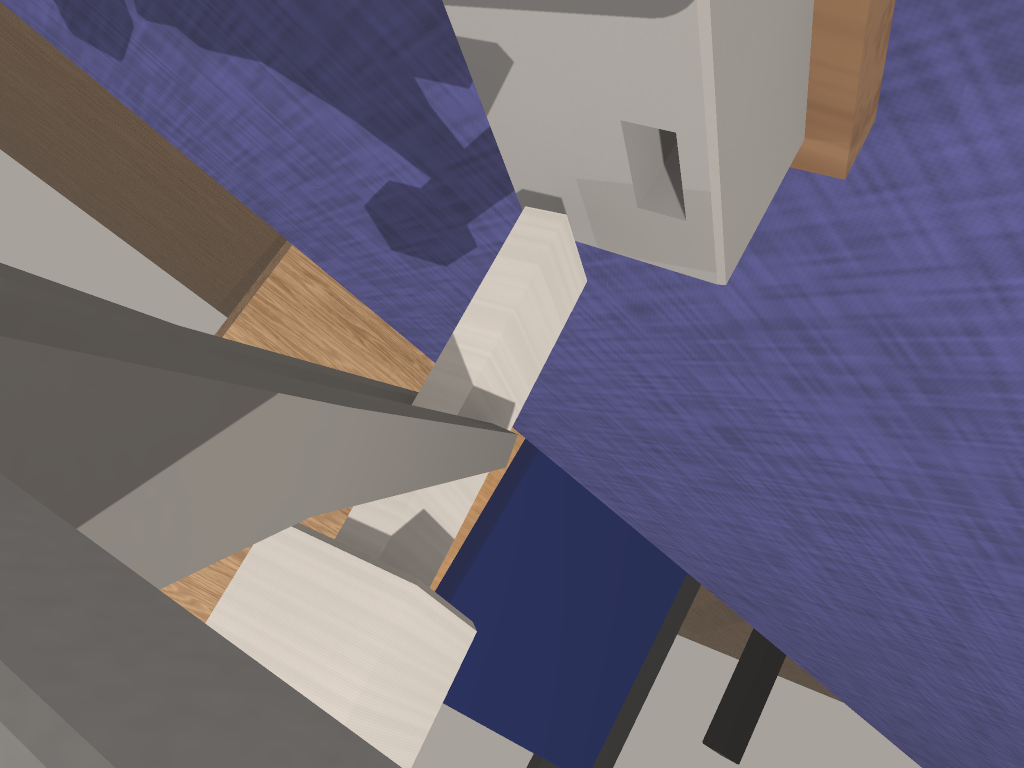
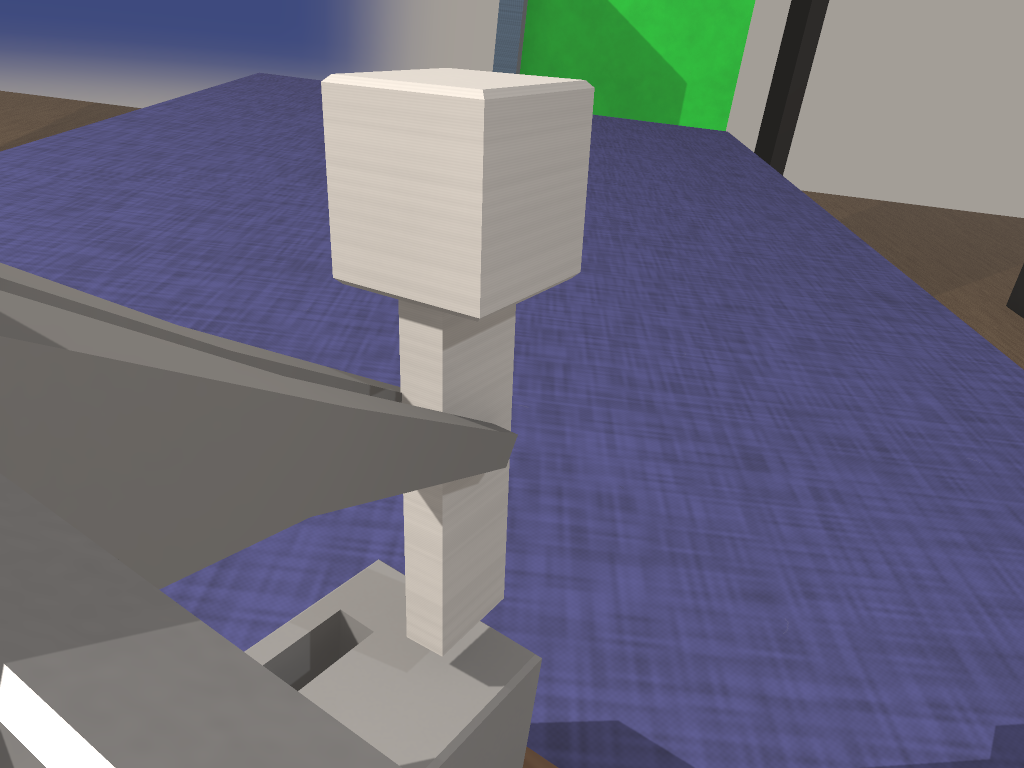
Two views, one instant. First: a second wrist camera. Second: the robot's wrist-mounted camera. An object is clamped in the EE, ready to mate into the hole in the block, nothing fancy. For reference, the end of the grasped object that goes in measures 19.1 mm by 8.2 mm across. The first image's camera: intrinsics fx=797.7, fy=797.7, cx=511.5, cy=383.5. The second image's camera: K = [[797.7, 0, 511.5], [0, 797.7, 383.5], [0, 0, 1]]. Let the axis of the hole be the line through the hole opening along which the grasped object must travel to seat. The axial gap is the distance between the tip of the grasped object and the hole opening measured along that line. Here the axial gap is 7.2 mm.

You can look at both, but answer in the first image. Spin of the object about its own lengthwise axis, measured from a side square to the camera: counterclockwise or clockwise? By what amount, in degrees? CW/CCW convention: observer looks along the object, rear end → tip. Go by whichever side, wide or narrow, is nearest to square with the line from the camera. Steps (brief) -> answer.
Across its tip, its midline runs from (538, 240) to (577, 249)
Square to the camera, that would run from (537, 234) to (577, 255)
So it's rolled about 29° counterclockwise
So: counterclockwise, 29 deg
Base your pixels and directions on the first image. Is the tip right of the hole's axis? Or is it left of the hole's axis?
left
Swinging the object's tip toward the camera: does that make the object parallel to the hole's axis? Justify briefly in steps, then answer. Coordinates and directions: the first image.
Tip at (557, 245)
50 mm back along its center line: (428, 483)
If it were straight, that would be at (411, 476)
The difference has a component of 2.5 px toward the camera
At about 0.87 px/mm, that's 2.5 / 0.87 = 2.9 mm
Its rear end leans asin(2.9 / 50) = 3° that way, so its tip points away from the camera
So: yes
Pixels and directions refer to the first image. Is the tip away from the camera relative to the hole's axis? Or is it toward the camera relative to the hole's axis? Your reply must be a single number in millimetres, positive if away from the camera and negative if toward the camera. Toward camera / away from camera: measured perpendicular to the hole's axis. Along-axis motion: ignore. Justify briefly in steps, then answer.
The first image: tip at (557, 245), hole at (655, 173)
The second image: tip at (457, 616), hole at (318, 649)
Let g be the gap along the axis, d the offset away from the first image's camera, and s the offset to the right in the first image
s ≈ -7.6 mm
In the first image it looks 19.5 mm out along the axis: 0.82 g + 0.57 d + 0.02 s = 19.5
In the second image it looks 25.2 mm across the axis (right is positive): 0.97 d - 0.25 s = 25.2
Solving: g = 7.3 mm, d = 24.0 mm
So: 24.0
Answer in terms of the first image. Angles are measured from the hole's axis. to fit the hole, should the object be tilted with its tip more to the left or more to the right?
right
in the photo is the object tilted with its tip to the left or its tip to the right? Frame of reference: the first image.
left
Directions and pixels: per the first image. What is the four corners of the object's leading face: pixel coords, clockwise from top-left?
(525, 206), (566, 214), (587, 281), (549, 272)
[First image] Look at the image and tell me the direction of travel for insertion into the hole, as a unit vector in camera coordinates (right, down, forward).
[0.50, -0.81, 0.30]
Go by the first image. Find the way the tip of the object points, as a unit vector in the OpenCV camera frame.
[0.44, -0.83, 0.35]
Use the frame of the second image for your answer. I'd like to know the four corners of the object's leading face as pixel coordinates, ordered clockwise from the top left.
(406, 637), (469, 581), (503, 598), (442, 656)
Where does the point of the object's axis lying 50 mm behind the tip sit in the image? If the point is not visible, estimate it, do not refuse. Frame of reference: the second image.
(459, 373)
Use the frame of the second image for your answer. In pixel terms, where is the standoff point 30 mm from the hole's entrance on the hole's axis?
(319, 518)
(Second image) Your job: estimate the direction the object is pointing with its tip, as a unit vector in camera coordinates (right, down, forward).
[-0.04, 0.90, 0.42]
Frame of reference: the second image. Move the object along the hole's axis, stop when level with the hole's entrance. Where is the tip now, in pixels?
(453, 645)
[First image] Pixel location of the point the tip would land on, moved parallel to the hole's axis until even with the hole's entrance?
(576, 215)
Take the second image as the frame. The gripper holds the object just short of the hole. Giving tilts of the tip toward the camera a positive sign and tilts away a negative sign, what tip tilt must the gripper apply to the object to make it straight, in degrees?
-2°
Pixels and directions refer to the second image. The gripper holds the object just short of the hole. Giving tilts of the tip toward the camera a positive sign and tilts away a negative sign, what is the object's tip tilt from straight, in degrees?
+2°
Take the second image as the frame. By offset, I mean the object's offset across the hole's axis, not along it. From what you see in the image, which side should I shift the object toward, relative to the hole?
The left
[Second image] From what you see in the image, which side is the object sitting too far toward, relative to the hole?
The right
